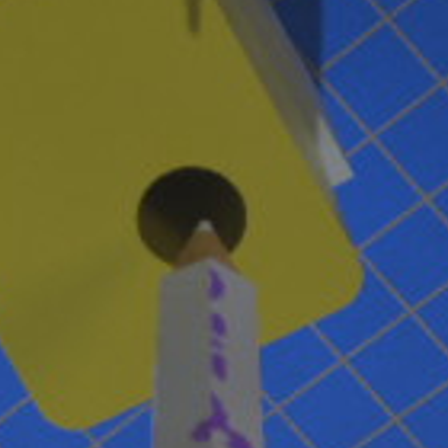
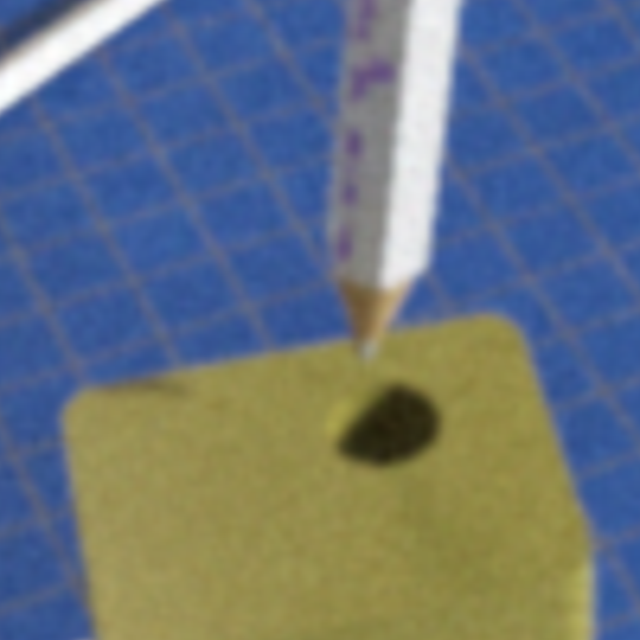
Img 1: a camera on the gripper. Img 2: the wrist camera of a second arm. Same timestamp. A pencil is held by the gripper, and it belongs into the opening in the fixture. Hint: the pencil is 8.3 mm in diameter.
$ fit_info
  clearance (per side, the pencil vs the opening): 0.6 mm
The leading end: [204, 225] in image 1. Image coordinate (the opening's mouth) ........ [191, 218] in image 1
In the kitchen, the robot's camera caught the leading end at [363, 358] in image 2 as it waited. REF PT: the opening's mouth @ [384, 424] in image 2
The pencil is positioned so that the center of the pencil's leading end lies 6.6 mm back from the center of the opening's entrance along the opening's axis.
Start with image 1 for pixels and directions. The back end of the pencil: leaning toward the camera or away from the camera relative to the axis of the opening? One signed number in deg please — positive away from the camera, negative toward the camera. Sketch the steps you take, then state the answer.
Leading end at [204, 225]
30 mm back along its center line: [205, 424]
If it were straight, that would be at [229, 373]
The difference has a component of 49.3 px away from the camera
At about 13.34 px/mm, that's 49.3 / 13.34 = 3.7 mm
Its back end leans asin(3.7 / 30) = 7° that way, so its leading end points toward the camera
Answer: 7

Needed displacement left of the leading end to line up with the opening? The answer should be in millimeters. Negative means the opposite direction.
1.0

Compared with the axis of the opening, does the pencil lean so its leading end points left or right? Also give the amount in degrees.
Right, 4°

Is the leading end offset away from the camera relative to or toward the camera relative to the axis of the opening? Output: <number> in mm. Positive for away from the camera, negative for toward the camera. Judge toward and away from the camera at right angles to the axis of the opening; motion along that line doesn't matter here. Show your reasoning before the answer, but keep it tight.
Image 1: leading end at [204, 225], opening at [191, 218]
Image 2: leading end at [363, 358], opening at [384, 424]
Let g be the gap along the axis, d the offset away from image 1's camera, and s the offset to the right in image 1
s ≈ 1.0 mm
In image 1 it looks 0.7 mm out along the axis: 0.34 g + 0.94 d - 0.01 s = 0.7
In image 2 it looks 5.5 mm out along the axis: 0.7 g - 0.13 d + 0.7 s = 5.5
Solving: g = 6.6 mm, d = -1.6 mm
Answer: -1.6

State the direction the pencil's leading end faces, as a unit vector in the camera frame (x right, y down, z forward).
[0.18, -0.40, 0.90]

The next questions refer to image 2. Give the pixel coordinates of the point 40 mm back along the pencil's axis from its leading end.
[401, 8]

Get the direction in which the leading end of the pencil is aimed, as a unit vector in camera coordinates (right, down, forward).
[-0.19, 0.75, 0.64]

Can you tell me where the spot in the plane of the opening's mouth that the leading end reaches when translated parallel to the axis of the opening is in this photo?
[367, 415]

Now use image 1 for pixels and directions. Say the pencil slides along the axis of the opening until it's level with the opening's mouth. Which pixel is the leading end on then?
[200, 199]
